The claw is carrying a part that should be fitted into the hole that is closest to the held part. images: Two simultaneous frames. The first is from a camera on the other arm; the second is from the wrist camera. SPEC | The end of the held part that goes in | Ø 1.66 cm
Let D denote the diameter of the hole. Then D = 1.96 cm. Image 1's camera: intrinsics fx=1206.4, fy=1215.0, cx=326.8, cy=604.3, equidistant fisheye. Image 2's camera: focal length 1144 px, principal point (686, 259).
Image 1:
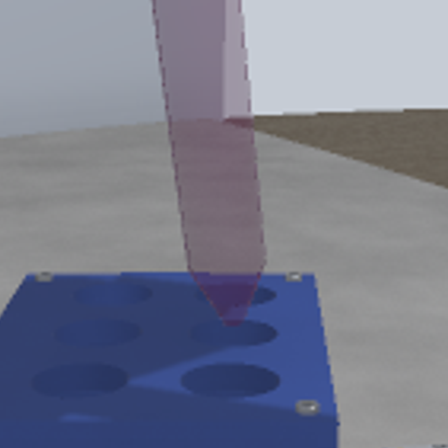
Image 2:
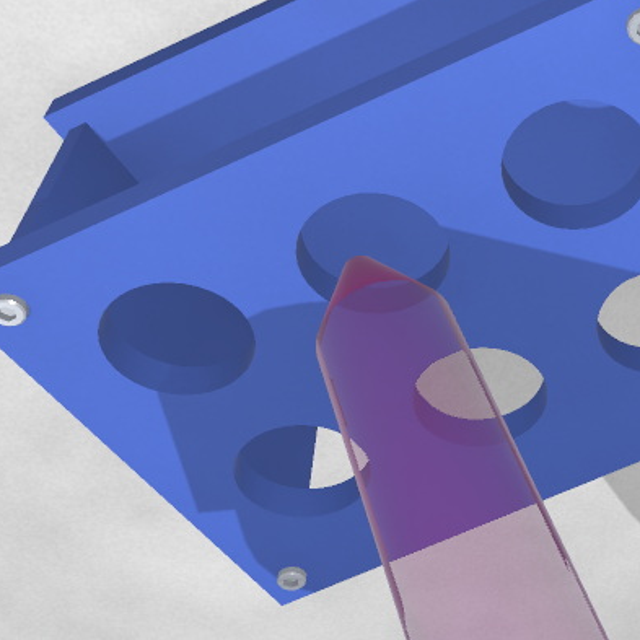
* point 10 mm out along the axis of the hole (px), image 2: (369, 302)
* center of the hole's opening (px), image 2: (374, 255)
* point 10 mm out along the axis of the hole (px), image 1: (233, 288)
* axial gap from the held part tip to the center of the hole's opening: 1.8 mm
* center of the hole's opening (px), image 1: (233, 332)
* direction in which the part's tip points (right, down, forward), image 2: [-0.42, -0.55, 0.72]

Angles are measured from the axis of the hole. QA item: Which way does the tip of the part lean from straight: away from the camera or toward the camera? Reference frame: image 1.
The tip leans 15° away from the camera.

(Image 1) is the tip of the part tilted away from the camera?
yes
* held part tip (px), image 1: (233, 322)

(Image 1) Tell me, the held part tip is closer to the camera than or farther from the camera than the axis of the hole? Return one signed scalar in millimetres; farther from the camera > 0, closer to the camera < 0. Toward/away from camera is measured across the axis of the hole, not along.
1.9

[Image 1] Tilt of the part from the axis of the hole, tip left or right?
right

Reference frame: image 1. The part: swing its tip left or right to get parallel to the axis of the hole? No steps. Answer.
left
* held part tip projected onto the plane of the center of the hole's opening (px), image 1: (233, 330)
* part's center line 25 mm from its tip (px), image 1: (221, 220)
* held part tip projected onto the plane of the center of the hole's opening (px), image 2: (360, 260)
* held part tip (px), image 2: (359, 268)
